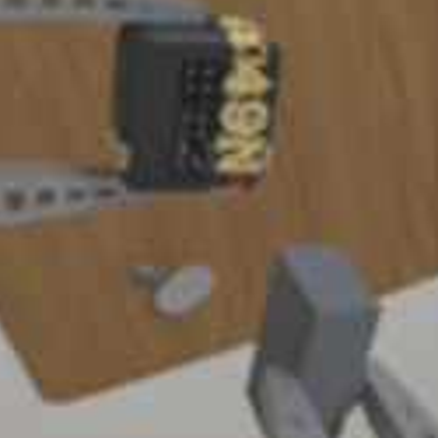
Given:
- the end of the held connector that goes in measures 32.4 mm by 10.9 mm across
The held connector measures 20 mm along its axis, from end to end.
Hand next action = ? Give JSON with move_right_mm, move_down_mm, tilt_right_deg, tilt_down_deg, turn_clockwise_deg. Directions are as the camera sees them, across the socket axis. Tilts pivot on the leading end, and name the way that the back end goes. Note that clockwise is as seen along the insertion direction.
{"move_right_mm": 0.0, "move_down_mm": -8.0, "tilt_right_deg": 0, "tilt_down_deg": 0, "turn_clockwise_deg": 0}
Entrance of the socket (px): (196, 122)
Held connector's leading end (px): (287, 320)
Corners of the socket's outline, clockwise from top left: (180, 58), (226, 59), (210, 181), (168, 182)
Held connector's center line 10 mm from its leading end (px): (306, 355)
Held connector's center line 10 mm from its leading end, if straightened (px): (306, 355)
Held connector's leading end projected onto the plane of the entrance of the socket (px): (193, 152)
